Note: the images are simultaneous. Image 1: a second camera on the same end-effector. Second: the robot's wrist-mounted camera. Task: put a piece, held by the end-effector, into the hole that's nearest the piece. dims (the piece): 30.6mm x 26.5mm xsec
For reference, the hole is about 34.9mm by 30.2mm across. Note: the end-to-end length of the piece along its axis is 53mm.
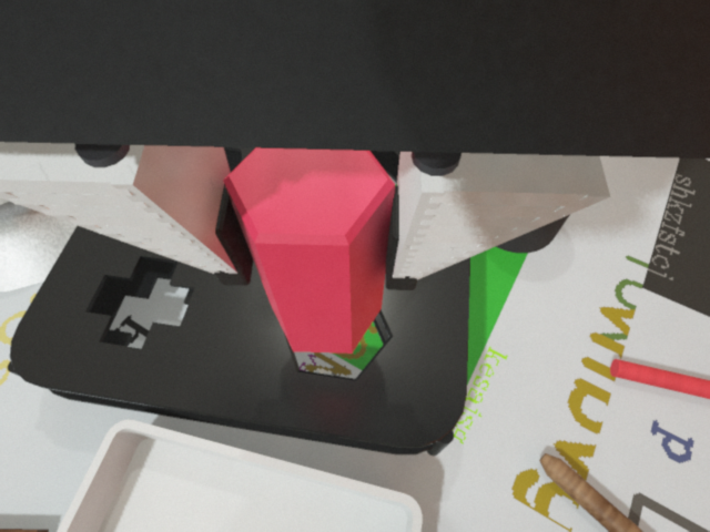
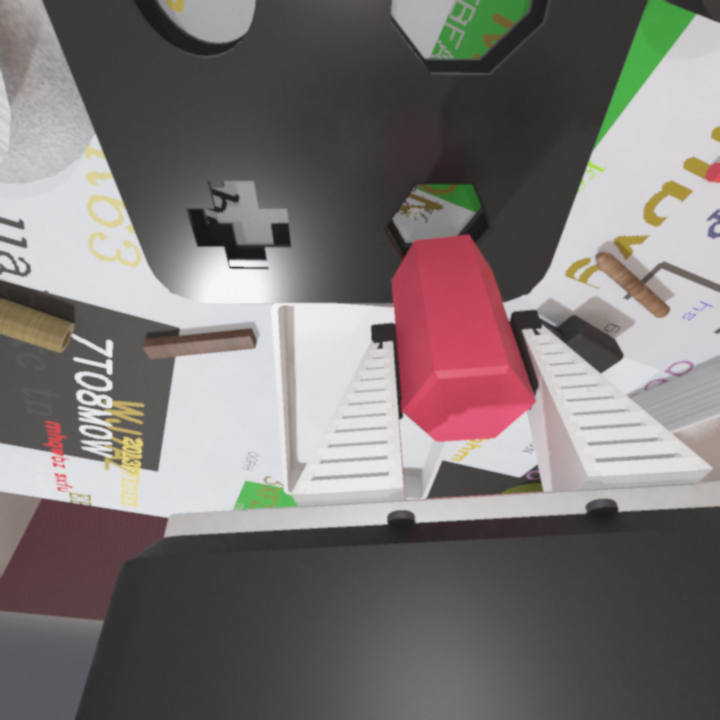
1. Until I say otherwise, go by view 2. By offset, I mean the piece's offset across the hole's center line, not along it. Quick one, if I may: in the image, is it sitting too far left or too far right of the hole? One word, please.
left
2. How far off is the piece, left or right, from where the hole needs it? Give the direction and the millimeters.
2 mm left
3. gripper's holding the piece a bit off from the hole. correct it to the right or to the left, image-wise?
to the right
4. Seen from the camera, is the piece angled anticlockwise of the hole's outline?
Yes
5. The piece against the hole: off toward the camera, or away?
away
